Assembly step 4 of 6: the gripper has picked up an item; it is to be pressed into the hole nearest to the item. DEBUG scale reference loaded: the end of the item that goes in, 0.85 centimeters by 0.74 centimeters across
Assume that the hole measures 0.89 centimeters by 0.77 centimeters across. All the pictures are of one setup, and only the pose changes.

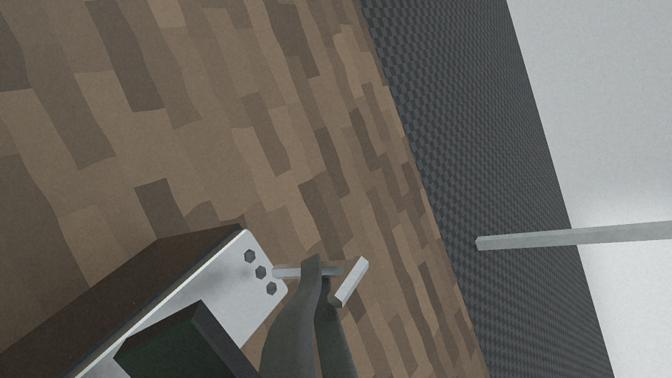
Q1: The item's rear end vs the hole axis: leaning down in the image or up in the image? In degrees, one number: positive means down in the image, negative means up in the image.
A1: -1
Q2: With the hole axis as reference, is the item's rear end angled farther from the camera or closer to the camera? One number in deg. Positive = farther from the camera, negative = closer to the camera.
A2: 0
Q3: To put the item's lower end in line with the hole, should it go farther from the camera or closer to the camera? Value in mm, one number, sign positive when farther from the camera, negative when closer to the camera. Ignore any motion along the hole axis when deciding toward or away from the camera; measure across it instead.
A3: 0.0
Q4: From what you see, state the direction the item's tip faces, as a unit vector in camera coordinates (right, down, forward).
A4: [-0.73, 0.18, 0.66]

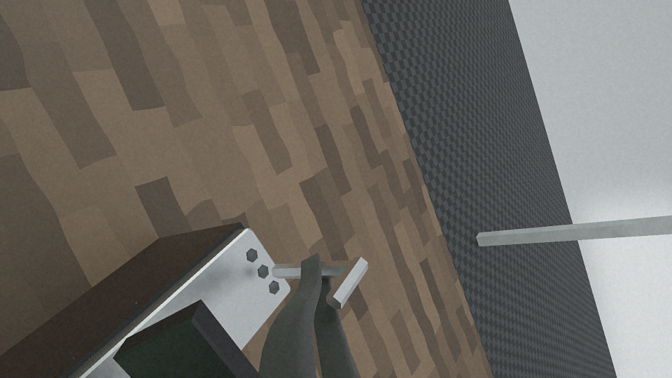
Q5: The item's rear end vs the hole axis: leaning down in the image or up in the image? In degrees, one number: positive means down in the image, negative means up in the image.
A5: 0
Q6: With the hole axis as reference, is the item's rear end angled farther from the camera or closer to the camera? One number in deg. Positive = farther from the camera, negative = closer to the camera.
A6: 0
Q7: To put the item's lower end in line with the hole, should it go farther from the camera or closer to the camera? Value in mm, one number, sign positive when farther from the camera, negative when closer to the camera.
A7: 0.0
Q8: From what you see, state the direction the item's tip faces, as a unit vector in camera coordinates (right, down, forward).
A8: [-0.72, 0.17, 0.67]
